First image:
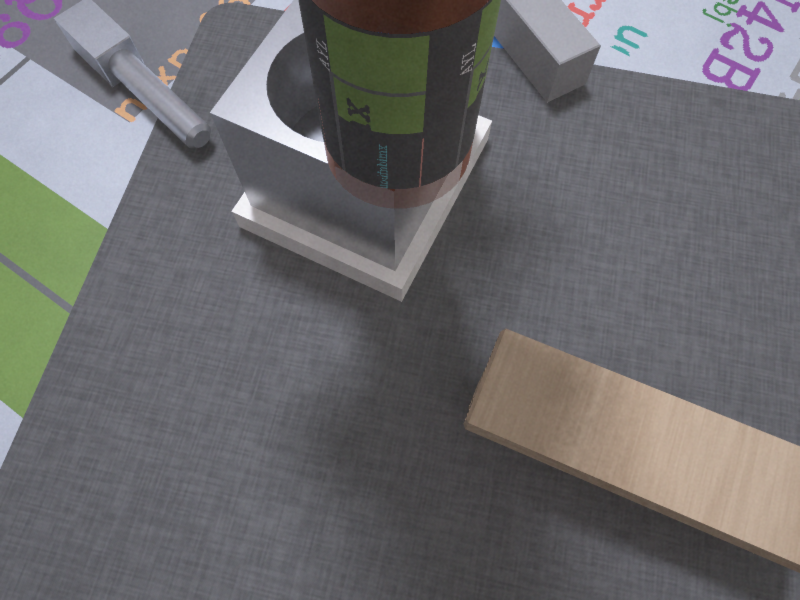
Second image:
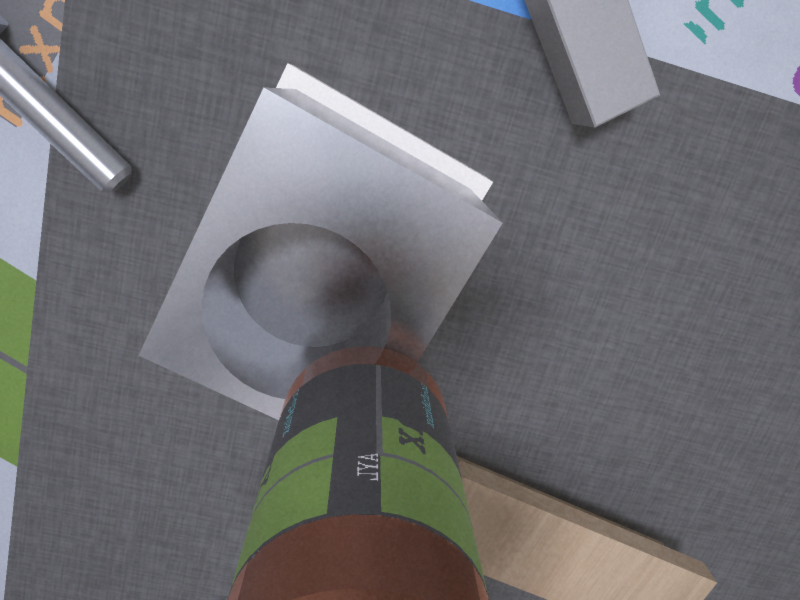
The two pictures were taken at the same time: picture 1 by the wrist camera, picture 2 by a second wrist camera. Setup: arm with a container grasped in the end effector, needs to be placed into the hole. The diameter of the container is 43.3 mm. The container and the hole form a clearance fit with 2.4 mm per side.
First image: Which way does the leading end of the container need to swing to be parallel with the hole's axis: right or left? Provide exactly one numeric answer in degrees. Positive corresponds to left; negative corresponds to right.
0

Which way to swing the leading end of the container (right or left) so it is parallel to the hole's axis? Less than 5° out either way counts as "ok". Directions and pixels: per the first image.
ok

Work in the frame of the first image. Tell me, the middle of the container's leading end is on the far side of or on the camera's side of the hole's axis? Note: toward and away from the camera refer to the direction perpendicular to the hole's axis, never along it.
Camera's side

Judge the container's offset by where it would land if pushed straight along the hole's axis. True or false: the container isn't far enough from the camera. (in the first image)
True
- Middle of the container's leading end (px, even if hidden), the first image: (398, 148)
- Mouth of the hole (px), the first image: (341, 80)
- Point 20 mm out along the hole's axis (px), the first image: (335, 32)
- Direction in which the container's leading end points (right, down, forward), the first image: [-0.01, 0.36, 0.93]
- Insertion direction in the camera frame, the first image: [0.00, 0.37, 0.93]
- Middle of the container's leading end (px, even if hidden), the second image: (364, 418)
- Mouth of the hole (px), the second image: (297, 316)
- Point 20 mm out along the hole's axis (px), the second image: (285, 346)
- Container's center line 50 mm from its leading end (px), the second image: (361, 549)
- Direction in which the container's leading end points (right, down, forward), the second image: [-0.04, -0.32, 0.95]
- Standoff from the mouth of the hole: 2.2 mm
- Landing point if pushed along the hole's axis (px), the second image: (364, 413)
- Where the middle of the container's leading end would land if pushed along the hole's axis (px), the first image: (398, 153)

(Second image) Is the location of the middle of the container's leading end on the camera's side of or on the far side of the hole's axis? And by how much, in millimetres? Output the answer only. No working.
Far side, 24.7 mm

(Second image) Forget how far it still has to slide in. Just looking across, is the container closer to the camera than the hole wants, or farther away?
farther away
